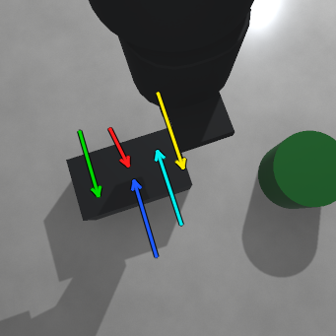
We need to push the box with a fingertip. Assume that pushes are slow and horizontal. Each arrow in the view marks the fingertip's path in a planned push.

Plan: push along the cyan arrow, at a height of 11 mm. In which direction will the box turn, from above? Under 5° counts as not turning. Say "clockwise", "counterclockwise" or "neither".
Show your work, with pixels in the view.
The push goes from (181, 224) to (157, 151).
In the view, it goes mostly up.
The center of mass is at (132, 175).
The push's line passes right of the center of mass.
Pushing up, right of the center of mass, turns it counterclockwise.
Answer: counterclockwise
